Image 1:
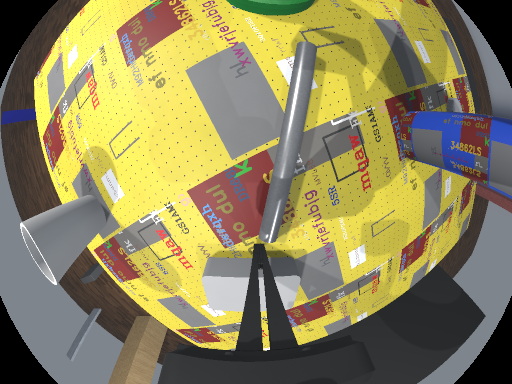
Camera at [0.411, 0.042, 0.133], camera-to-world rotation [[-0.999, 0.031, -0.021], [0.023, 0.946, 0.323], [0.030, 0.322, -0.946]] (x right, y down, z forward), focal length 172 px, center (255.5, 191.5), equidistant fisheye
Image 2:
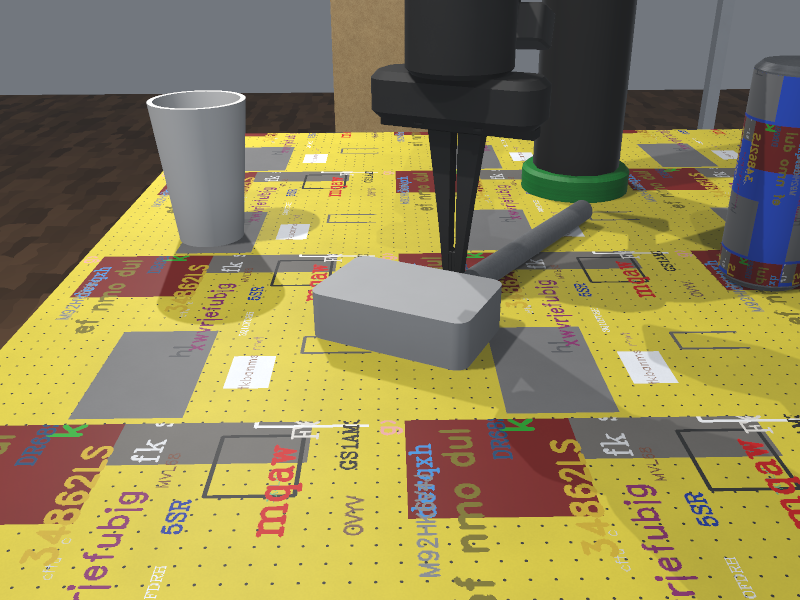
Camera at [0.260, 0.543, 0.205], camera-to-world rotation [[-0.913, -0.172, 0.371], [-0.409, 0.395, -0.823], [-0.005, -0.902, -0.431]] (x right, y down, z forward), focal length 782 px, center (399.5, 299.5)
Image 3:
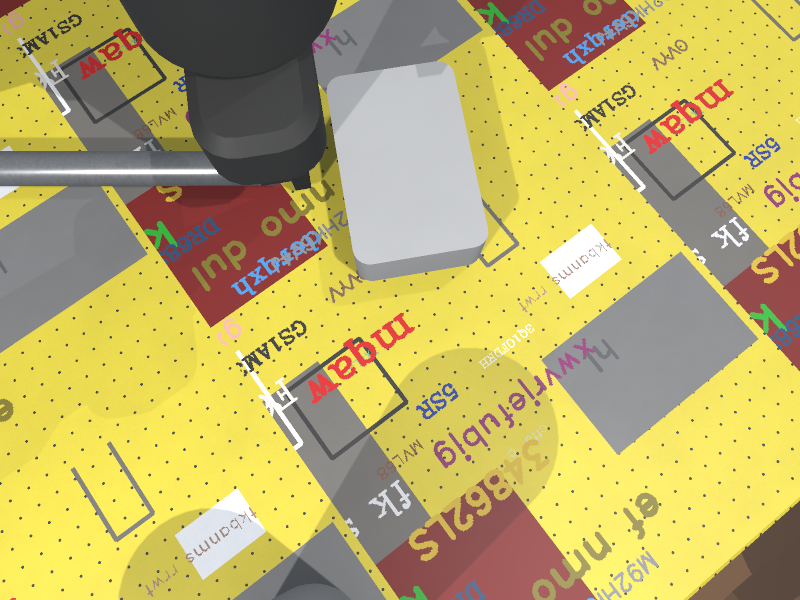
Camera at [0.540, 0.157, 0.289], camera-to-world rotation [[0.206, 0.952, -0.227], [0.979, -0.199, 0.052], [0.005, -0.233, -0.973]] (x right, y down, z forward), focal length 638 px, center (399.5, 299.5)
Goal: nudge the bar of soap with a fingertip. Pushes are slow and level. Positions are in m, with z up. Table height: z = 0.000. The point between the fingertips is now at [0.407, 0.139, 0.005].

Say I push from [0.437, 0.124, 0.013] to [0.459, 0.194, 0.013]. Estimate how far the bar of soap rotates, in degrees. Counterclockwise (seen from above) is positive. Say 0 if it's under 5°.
36
